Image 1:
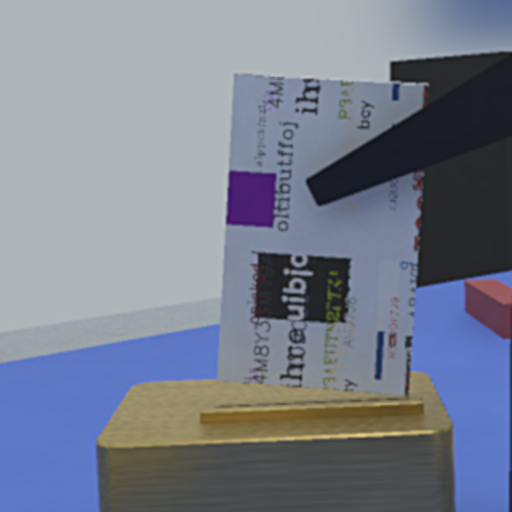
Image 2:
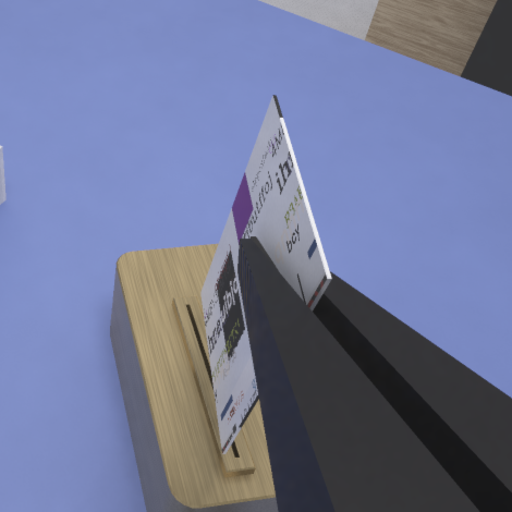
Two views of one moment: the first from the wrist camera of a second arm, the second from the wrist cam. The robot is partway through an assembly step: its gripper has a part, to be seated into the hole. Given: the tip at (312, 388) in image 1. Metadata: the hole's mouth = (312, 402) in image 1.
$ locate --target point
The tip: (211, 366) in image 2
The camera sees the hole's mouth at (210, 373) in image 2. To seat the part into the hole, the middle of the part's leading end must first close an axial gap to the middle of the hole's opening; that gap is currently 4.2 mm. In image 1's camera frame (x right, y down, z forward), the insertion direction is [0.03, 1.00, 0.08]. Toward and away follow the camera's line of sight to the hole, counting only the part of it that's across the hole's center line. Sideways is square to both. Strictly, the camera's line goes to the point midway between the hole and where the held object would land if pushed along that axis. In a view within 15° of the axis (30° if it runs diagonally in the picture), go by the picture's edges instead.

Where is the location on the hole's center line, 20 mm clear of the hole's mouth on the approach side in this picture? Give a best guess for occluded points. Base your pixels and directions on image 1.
(310, 331)
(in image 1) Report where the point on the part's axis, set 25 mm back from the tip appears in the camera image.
(317, 299)
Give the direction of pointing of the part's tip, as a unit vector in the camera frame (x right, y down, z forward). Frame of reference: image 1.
[-0.06, 1.00, 0.04]
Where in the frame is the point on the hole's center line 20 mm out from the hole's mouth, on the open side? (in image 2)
(220, 336)
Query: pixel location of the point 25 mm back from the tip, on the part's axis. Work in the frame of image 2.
(231, 324)
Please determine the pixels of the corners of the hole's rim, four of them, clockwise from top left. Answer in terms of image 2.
(186, 306), (190, 306), (238, 454), (234, 454)
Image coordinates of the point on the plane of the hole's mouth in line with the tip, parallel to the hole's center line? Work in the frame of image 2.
(209, 373)
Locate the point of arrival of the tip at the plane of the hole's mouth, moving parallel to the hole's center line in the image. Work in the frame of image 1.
(312, 402)
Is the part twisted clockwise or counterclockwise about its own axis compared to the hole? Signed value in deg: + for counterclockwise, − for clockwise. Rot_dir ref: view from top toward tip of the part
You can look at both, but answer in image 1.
-9
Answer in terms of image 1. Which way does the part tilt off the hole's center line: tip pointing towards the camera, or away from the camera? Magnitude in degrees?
2° towards
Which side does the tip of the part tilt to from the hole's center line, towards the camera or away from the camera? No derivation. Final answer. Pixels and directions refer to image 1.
towards
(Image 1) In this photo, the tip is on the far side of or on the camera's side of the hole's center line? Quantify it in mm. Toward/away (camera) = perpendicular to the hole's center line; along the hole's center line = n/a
0.2 mm to the camera's side
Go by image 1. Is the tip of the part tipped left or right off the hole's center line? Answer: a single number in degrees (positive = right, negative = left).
-5
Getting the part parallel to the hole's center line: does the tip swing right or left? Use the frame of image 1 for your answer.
right
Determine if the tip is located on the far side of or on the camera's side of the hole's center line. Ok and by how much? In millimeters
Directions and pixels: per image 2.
0.2 mm to the camera's side
